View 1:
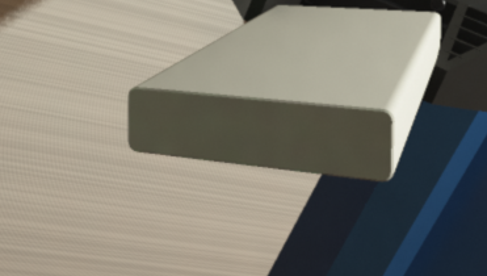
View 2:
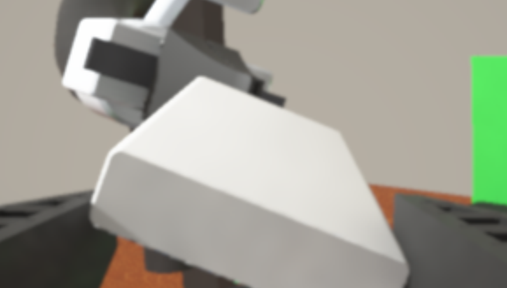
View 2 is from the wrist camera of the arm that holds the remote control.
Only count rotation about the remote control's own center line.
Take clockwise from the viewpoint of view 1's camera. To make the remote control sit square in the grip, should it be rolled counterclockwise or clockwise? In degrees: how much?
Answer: clockwise, 21 degrees
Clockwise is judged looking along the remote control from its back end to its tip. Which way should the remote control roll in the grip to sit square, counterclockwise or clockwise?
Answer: counterclockwise
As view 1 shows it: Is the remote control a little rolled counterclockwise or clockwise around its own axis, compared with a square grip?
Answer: counterclockwise
